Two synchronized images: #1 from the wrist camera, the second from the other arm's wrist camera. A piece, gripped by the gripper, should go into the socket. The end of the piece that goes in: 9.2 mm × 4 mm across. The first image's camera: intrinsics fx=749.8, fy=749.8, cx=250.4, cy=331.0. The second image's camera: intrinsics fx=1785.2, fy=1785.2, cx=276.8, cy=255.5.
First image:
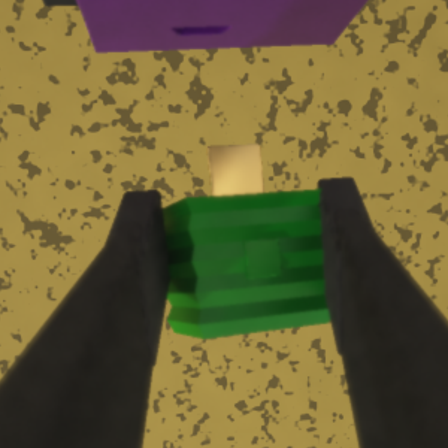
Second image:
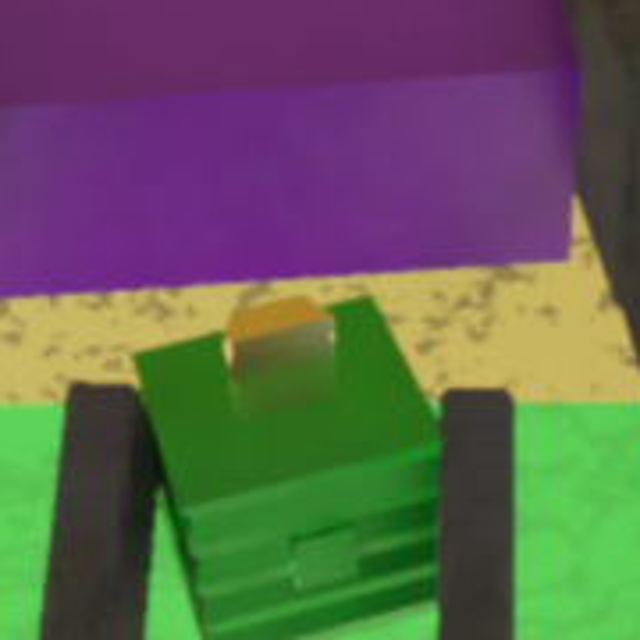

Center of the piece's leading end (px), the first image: (230, 147)
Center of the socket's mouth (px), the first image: (200, 30)
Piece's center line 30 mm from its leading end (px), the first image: (248, 327)
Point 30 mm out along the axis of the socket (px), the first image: (213, 217)
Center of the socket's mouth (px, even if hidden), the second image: (210, 137)
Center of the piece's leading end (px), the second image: (273, 315)
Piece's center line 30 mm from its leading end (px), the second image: (302, 562)
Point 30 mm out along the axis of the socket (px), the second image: (239, 418)
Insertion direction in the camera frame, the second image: [-0.06, -0.77, -0.63]
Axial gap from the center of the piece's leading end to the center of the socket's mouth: 19 mm
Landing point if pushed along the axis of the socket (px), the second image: (258, 132)
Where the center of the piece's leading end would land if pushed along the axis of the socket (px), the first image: (222, 30)

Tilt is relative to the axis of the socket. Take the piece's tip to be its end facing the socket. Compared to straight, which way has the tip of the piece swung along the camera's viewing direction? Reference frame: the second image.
Away from the camera

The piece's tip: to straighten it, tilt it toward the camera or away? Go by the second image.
Toward, by 2°.

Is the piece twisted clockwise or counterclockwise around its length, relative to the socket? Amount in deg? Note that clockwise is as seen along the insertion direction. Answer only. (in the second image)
Clockwise, 14°

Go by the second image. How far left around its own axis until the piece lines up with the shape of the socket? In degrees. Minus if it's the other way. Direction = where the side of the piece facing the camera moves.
14

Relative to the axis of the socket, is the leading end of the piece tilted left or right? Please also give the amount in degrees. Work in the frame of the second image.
Left, 2°
